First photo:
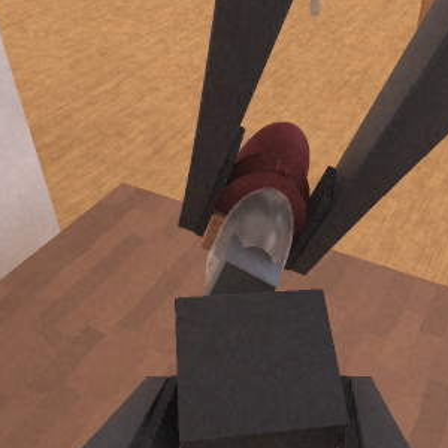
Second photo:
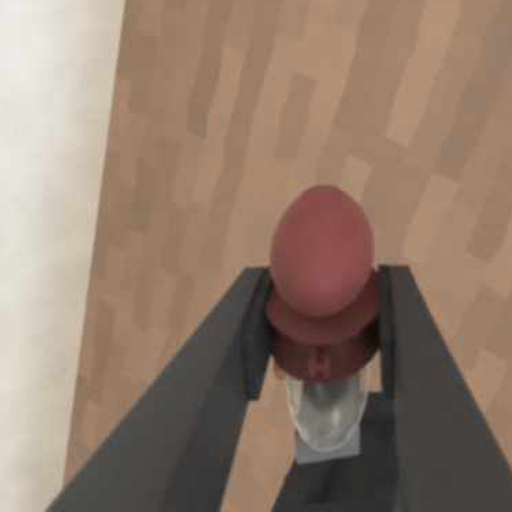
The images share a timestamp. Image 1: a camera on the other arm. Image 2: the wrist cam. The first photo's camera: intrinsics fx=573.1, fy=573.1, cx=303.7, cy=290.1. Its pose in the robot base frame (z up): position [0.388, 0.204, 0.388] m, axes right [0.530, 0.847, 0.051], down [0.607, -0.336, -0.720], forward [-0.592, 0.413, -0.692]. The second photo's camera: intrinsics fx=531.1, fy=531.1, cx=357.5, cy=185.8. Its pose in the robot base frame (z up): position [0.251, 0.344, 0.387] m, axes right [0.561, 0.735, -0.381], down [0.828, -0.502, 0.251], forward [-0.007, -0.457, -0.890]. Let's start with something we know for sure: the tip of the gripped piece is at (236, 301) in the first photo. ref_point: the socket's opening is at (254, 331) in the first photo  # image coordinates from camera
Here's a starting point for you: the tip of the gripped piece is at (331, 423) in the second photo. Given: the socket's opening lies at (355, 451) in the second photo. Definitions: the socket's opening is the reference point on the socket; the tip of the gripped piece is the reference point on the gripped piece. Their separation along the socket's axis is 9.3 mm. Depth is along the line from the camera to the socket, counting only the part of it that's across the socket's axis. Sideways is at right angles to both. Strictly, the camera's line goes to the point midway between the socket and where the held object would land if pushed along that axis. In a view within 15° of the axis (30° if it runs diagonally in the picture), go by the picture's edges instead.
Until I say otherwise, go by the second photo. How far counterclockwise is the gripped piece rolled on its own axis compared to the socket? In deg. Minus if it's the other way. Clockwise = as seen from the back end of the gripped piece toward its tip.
18.0
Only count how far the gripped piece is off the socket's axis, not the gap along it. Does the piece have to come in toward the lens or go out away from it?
in
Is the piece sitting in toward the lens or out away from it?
out
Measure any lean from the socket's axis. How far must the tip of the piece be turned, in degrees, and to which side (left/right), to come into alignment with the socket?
17.2 degrees, right
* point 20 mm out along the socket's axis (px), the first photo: (246, 265)
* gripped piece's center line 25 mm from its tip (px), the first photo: (252, 234)
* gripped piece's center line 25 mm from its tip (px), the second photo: (327, 340)
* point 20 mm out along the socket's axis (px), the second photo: (329, 394)
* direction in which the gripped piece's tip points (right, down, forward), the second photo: [0.02, 0.94, 0.33]
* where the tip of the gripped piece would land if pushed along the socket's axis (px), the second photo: (343, 449)
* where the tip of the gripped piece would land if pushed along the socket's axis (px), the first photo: (239, 333)
